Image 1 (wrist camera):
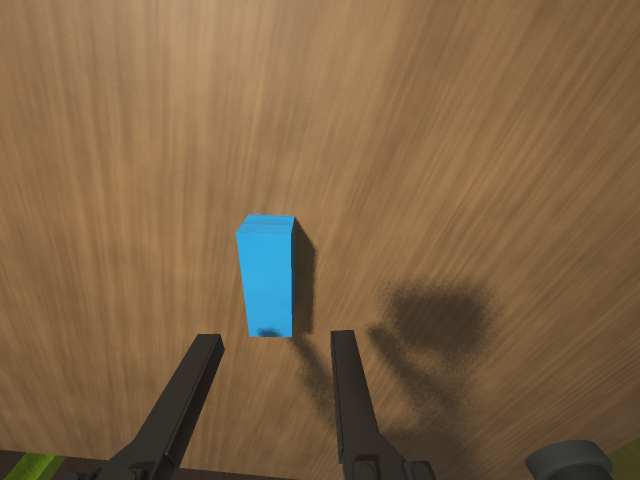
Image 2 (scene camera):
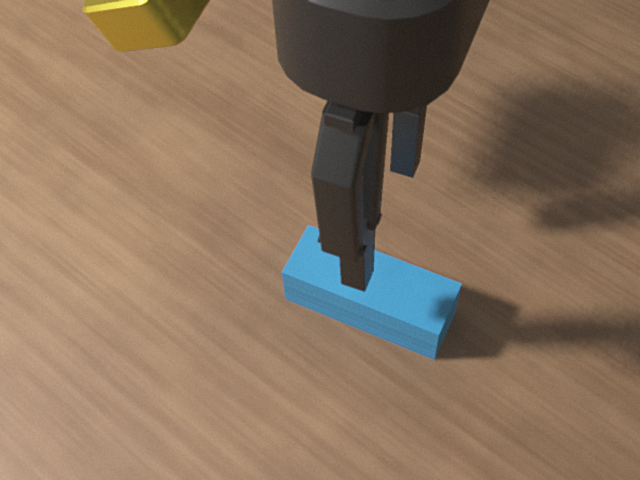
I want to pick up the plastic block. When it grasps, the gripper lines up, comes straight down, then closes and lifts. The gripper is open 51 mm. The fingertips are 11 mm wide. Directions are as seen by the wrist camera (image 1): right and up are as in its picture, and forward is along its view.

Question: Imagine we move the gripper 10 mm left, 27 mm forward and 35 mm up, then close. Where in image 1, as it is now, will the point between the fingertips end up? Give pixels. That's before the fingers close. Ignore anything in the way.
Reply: (268, 261)

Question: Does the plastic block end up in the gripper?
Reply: Yes

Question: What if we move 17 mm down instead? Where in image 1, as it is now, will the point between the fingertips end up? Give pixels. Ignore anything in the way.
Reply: (276, 376)

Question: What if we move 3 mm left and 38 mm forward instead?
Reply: (282, 314)

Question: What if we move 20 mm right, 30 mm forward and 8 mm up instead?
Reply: (319, 305)
